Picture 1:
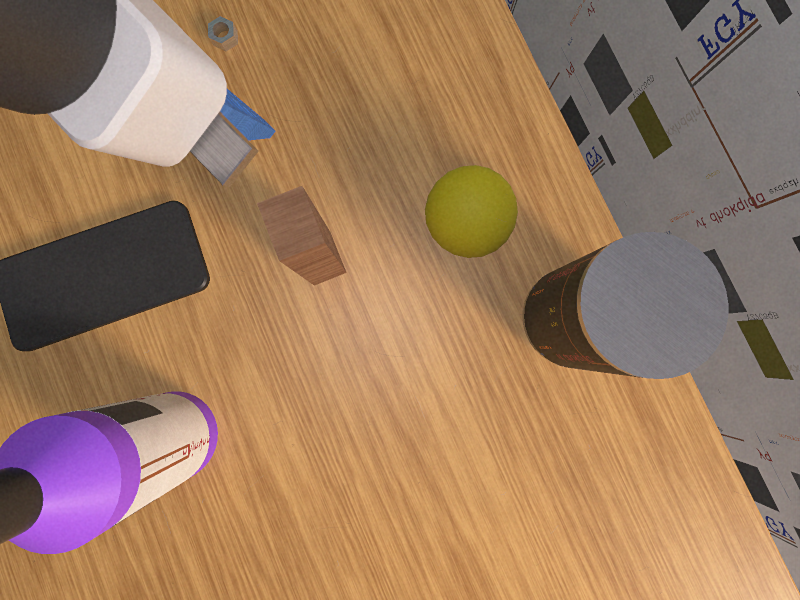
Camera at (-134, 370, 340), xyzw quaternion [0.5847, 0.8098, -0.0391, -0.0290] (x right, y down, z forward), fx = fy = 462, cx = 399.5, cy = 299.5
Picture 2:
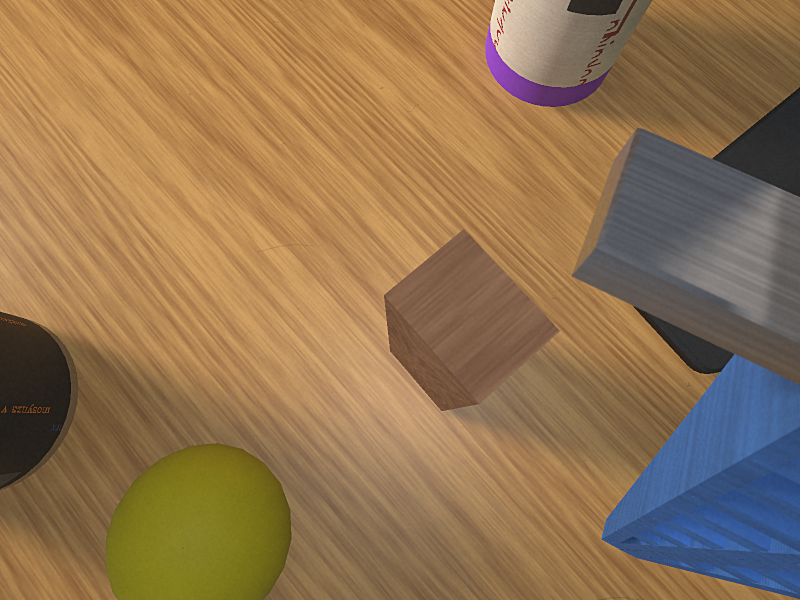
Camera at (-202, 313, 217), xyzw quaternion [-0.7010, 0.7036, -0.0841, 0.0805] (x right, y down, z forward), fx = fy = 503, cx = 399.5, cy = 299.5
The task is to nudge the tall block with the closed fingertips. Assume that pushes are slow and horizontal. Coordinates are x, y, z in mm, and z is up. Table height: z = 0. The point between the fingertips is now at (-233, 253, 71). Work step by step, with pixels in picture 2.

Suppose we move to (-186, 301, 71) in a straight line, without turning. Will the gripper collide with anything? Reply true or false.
Path of the gripper's tip: (621, 538) to (440, 365)
Height above the table: 71 mm to 71 mm
After 35 mm, a finger hits the tall block at (523, 361).
Answer: true
